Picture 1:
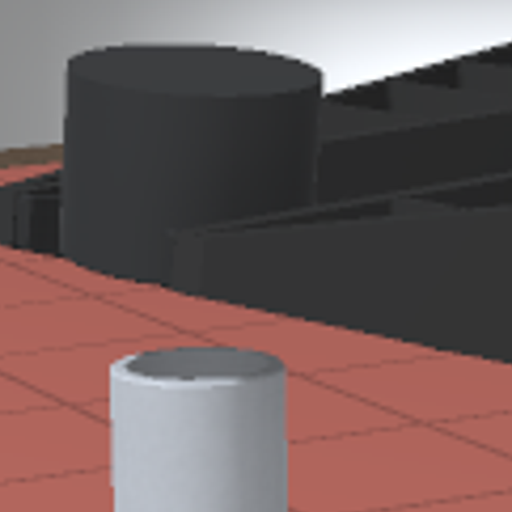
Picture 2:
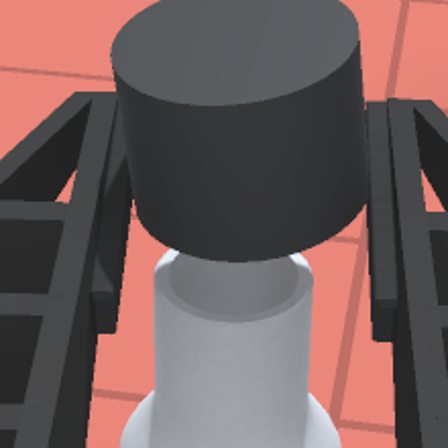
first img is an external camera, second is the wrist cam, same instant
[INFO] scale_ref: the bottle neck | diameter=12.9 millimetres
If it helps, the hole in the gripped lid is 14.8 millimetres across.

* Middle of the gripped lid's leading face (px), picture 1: [184, 254]
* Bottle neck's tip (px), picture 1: [196, 364]
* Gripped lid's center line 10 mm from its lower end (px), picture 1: [192, 120]
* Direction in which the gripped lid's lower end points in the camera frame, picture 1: [-0.03, 0.95, 0.32]
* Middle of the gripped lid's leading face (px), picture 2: [252, 192]
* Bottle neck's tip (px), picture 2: [233, 274]
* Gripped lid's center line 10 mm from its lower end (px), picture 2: [239, 83]
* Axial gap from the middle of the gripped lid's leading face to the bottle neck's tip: 8.0 mm
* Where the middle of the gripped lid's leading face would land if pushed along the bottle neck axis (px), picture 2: [250, 275]
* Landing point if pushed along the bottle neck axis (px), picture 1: [186, 361]

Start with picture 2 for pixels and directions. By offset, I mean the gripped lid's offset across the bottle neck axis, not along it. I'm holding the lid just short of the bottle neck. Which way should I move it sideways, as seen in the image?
Left.

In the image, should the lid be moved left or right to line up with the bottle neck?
Left

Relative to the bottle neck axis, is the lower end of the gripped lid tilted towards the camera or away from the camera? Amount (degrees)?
1 degree away

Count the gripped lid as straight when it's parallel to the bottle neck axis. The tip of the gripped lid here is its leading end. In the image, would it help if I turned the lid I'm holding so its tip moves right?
No
